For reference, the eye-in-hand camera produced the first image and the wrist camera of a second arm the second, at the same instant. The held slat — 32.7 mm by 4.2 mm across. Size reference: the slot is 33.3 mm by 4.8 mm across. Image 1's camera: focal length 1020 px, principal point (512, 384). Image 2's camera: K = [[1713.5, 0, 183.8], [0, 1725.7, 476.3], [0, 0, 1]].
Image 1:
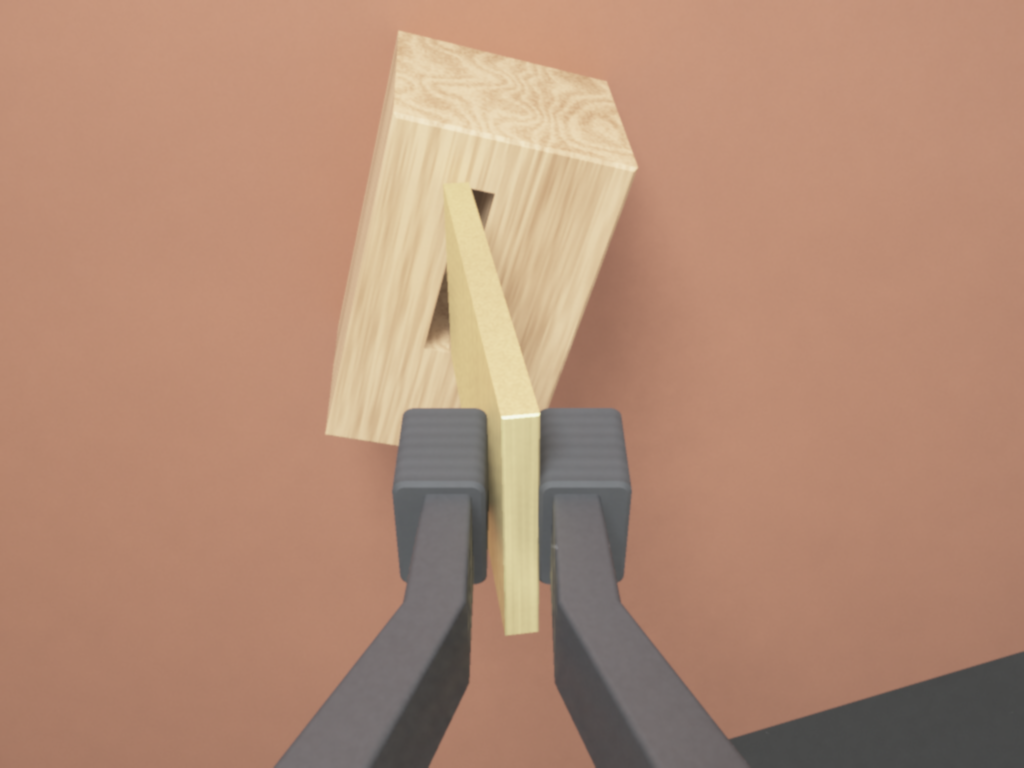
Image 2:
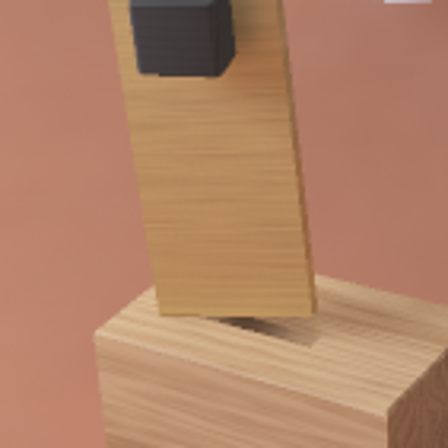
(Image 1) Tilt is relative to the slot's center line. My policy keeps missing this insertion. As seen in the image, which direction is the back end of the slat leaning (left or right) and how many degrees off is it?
Right, 5 degrees
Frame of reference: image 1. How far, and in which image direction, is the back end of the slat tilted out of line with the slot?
5° to the right
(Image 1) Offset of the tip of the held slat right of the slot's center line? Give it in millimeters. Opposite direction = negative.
0.3
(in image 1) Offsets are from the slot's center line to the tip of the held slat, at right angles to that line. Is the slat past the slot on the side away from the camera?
No
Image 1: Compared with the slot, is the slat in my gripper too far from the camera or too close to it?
It's too close to the camera.
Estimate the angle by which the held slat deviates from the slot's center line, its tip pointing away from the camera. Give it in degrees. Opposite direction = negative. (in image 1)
6
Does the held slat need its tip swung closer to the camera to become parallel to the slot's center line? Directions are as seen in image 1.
yes
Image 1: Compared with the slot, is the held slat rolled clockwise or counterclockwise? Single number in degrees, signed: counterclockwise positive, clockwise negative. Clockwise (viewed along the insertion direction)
15
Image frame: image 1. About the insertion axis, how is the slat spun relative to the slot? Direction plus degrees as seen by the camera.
CCW 15°
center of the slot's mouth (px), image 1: (457, 275)
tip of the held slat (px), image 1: (459, 273)
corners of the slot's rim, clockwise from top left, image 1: (466, 187), (495, 193), (449, 353), (423, 348)
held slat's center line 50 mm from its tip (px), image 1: (499, 441)
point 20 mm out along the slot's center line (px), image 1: (460, 342)
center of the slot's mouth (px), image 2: (245, 322)
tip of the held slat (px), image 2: (237, 312)
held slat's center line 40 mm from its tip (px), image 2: (211, 121)
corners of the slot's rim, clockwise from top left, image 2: (170, 309), (183, 299), (322, 335), (310, 347)
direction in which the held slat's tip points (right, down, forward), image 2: [0.14, 0.87, 0.48]
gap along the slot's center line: 1.9 mm
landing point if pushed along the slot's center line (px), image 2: (238, 320)
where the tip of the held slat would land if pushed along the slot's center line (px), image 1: (459, 267)
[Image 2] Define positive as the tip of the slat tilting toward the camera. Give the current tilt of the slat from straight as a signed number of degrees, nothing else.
6
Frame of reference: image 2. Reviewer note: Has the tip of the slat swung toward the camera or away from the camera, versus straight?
The tip has swung 6° toward the camera.
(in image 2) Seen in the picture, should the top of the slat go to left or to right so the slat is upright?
right
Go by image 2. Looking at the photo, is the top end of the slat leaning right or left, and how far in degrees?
Left, 4°
